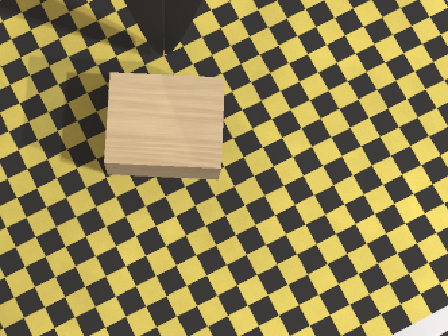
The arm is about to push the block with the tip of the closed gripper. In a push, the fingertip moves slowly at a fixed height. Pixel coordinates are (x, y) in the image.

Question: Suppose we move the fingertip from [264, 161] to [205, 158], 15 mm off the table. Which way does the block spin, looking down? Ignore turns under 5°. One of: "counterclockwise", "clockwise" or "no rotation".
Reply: clockwise
